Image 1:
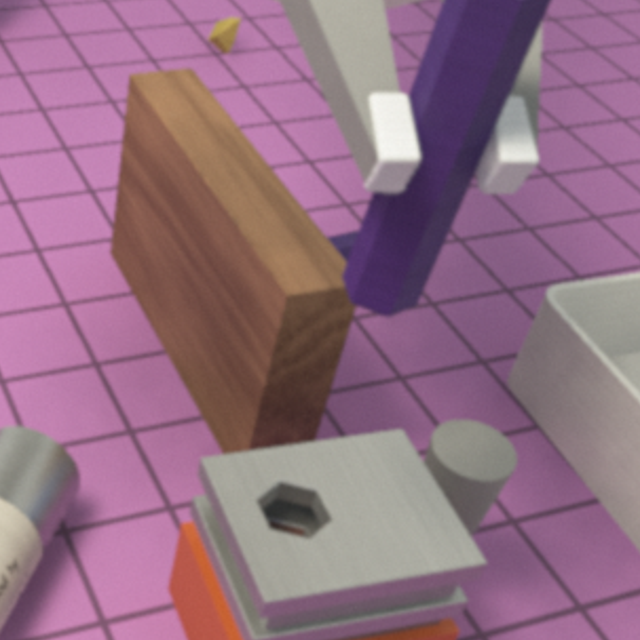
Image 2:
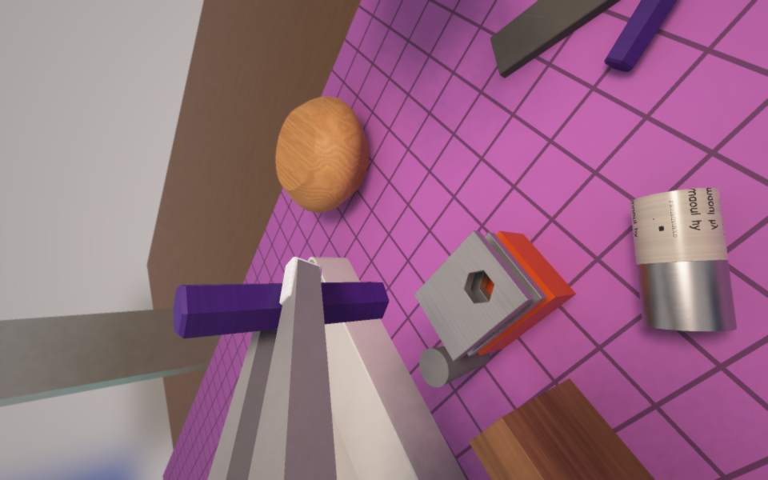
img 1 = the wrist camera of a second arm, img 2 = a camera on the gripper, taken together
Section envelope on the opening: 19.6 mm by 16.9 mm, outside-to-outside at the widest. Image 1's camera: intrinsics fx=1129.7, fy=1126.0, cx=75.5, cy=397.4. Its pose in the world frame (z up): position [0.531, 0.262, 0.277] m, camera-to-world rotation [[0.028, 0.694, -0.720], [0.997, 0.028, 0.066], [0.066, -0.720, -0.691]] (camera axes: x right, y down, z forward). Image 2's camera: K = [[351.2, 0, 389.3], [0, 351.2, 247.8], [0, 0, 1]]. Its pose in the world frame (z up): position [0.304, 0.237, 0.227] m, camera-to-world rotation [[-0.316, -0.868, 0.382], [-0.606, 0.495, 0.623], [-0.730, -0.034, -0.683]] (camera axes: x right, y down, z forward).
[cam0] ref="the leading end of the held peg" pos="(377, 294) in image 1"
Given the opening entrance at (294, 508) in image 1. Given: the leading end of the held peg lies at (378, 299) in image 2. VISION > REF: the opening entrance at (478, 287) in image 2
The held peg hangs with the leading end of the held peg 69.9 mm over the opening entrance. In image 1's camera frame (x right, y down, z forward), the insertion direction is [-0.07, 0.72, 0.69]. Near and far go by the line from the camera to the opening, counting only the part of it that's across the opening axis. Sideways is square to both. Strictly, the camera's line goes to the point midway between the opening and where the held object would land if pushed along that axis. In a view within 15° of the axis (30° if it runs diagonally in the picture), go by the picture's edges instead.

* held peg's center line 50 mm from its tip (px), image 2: (258, 306)
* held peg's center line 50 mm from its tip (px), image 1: (460, 89)
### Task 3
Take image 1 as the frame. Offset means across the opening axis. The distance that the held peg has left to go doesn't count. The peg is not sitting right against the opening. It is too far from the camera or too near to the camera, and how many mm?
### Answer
Too far from the camera, by 2.2 mm.
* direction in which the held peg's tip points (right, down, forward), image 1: [-0.11, 0.69, 0.72]
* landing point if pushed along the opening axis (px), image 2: (473, 291)
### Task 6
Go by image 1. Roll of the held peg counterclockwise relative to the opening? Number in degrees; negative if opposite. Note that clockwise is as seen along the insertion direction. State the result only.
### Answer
-10
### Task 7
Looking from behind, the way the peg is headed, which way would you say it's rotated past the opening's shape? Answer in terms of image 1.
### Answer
Clockwise.
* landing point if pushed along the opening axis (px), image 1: (309, 506)
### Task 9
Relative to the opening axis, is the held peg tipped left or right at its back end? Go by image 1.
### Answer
right
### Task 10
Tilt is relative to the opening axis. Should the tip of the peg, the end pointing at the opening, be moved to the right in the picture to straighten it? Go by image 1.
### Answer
Yes
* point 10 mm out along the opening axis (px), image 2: (467, 287)
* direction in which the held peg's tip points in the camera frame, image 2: [0.77, 0.05, 0.64]
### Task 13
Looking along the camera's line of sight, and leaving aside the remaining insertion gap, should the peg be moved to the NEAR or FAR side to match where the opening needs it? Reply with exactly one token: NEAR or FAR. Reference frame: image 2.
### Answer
NEAR
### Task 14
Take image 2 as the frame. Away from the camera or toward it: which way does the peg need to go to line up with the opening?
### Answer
toward
